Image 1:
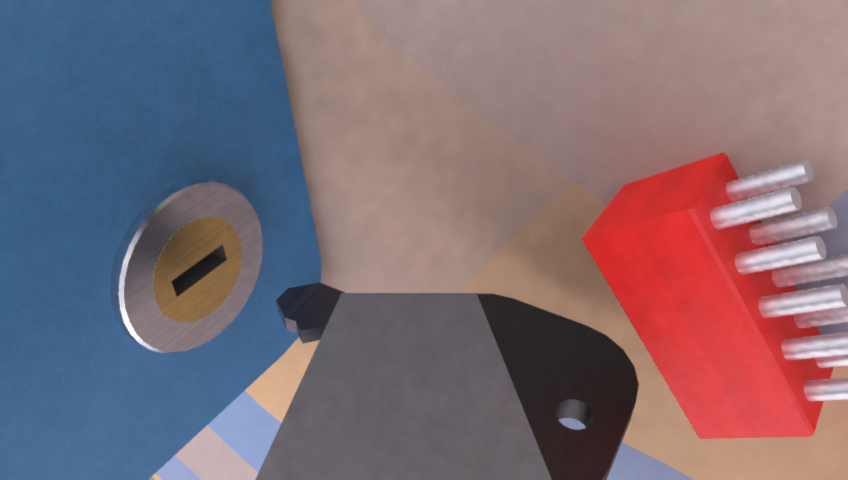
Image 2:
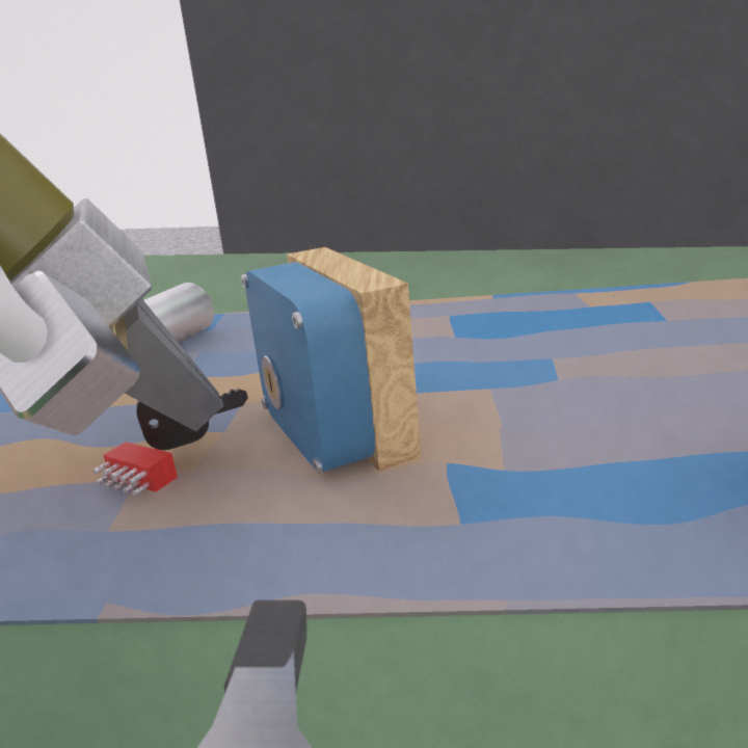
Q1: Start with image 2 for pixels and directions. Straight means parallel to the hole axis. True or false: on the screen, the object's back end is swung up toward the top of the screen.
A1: False
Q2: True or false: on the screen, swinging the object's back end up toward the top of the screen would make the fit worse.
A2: False
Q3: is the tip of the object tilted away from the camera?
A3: no
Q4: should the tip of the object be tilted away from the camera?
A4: yes
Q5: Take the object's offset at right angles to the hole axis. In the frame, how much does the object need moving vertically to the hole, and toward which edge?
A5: 2.2 mm, toward the top edge
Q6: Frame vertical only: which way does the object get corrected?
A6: Toward the top
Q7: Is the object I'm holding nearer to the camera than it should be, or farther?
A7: It's farther than it should be.
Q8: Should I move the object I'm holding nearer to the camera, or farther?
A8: I should move it nearer.
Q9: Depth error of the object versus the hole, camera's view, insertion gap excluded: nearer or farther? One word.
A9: farther
